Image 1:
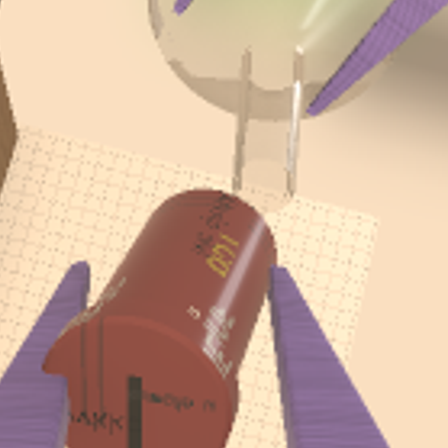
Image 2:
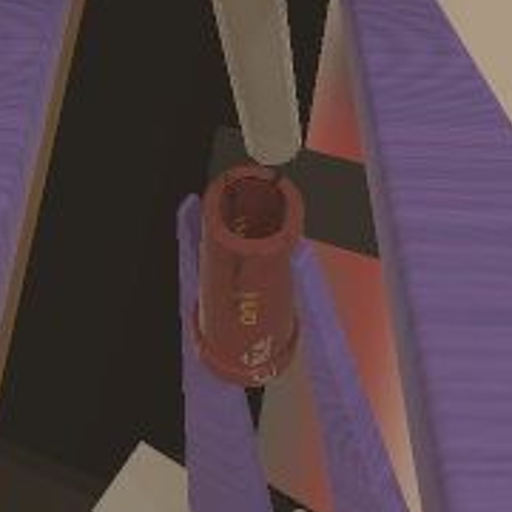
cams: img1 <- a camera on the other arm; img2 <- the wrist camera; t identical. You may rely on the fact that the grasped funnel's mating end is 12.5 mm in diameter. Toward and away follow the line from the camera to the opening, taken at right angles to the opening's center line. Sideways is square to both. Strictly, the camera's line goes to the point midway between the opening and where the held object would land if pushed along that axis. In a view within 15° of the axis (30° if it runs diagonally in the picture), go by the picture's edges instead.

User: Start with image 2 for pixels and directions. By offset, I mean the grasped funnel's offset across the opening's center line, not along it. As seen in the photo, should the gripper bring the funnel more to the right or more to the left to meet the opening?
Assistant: It should bring it more to the left.

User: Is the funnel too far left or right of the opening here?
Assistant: right

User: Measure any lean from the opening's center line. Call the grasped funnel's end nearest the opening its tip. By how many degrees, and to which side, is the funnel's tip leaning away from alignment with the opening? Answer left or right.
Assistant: 9.7 degrees, right

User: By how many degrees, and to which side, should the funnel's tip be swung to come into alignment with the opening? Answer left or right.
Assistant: 9.7 degrees, left

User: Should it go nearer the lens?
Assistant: No
